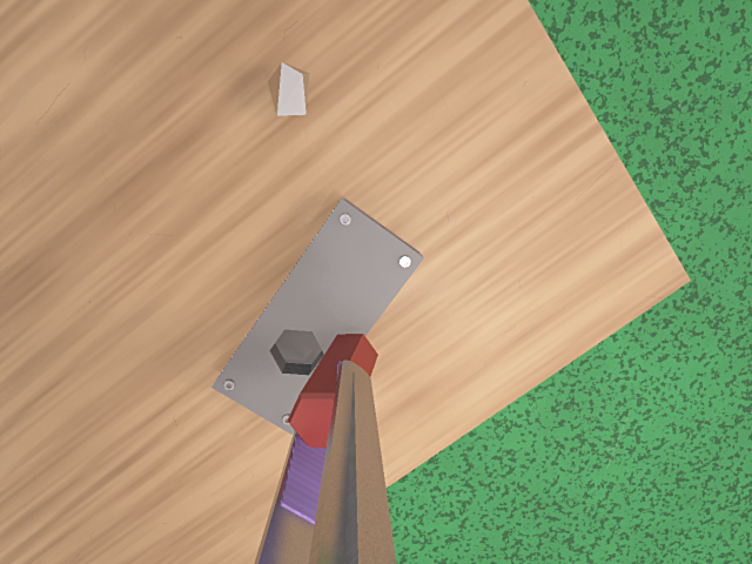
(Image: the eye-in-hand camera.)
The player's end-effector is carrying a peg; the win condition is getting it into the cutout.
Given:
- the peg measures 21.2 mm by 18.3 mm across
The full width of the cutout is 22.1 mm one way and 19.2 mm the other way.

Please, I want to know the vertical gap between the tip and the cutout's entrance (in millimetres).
2.0 mm
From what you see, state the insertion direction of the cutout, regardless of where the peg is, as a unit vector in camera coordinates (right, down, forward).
[-0.05, -0.24, 0.97]
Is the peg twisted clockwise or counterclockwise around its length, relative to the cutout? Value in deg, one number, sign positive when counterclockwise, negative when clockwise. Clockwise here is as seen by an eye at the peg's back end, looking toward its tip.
11
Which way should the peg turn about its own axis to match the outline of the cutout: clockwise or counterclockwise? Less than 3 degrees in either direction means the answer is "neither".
Clockwise
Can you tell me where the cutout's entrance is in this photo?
(297, 352)
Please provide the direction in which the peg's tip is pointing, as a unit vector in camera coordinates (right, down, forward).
[0.15, -0.25, 0.96]
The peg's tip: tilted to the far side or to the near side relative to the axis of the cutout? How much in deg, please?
Near side, 3 degrees
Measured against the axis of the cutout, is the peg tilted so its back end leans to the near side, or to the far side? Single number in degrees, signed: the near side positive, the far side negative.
-3
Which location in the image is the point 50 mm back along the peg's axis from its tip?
(319, 422)
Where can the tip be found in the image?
(353, 354)
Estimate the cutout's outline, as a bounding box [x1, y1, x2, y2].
[271, 329, 322, 375]
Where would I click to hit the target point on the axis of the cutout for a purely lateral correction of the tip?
(296, 354)
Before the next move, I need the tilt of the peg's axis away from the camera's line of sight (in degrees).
27 degrees
